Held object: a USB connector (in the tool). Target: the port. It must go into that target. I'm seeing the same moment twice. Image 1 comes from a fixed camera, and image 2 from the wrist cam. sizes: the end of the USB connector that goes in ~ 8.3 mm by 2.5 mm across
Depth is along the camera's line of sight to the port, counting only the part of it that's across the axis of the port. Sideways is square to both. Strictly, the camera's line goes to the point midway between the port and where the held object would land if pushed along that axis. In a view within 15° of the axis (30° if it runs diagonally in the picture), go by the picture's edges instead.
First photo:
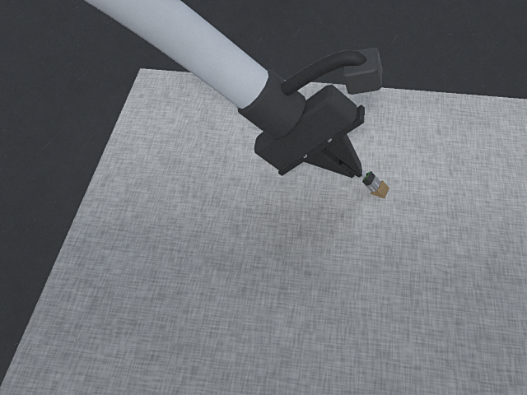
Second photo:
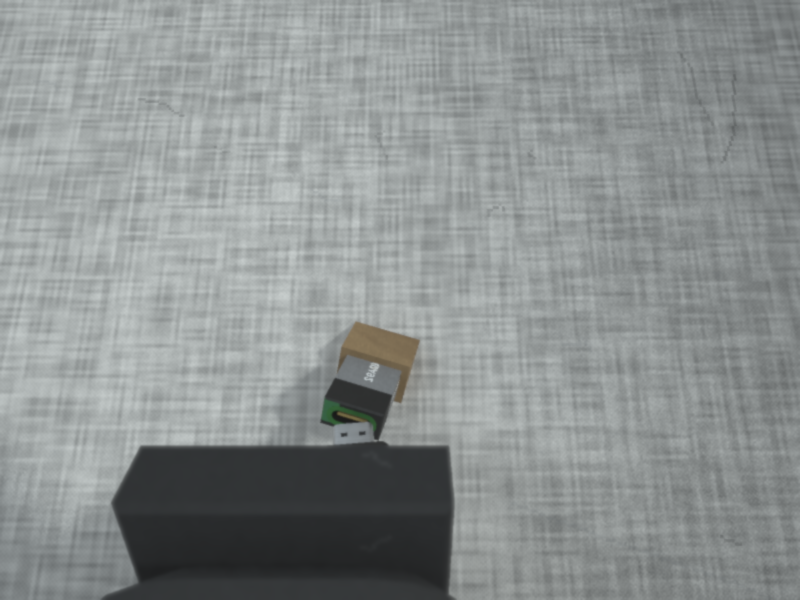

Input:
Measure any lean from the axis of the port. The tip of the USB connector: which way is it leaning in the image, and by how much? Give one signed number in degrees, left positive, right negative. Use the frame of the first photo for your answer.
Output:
-14°
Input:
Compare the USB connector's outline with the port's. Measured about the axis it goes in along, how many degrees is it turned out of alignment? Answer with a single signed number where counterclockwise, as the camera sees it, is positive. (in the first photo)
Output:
+11 degrees
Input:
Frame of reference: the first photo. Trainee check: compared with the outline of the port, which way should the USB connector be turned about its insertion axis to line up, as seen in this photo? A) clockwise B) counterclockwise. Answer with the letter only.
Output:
A
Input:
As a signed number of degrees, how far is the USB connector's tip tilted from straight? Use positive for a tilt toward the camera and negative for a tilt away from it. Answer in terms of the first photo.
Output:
-14°
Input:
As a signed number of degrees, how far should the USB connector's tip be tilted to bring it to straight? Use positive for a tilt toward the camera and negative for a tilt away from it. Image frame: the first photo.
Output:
+14°
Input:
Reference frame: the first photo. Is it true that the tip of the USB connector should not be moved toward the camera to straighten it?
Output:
No
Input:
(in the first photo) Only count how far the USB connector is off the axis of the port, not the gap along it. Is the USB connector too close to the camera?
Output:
Yes.
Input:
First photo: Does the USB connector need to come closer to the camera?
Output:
No.
